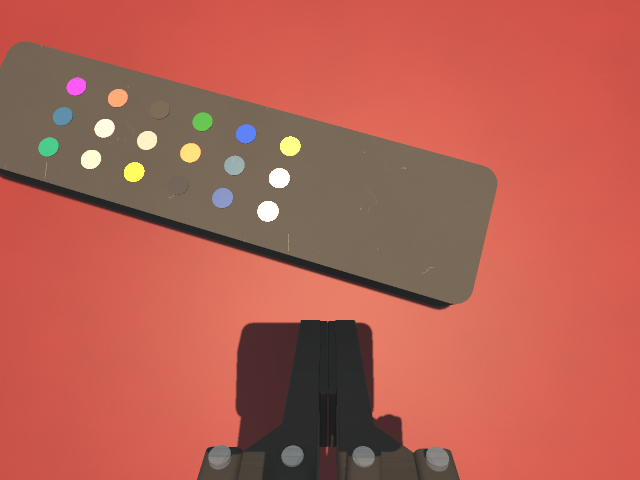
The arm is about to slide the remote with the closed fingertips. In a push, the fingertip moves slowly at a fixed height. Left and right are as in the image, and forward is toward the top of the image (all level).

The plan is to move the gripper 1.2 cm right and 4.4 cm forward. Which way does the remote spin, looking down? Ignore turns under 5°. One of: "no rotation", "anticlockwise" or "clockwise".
anticlockwise

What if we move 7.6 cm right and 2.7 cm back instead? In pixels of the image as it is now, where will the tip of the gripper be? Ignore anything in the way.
[570, 433]

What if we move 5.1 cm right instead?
[483, 345]

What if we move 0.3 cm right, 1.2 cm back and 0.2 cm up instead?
[336, 384]

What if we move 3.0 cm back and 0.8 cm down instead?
[328, 437]

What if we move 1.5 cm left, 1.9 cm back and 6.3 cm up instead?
[241, 479]
